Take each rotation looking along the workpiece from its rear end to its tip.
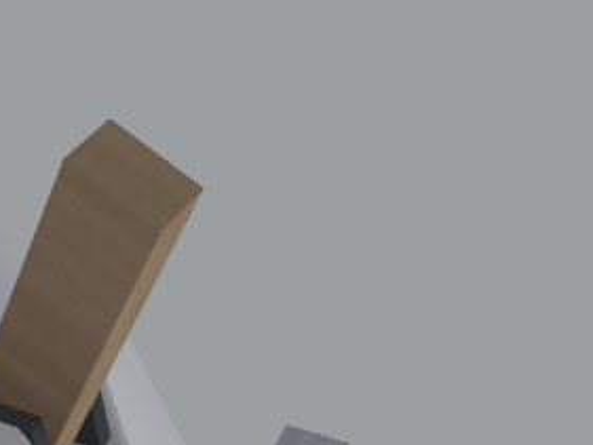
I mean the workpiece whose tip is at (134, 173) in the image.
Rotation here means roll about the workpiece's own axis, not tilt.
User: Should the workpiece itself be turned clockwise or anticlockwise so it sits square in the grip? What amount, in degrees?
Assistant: clockwise, 7°

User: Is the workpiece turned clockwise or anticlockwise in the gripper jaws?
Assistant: anticlockwise
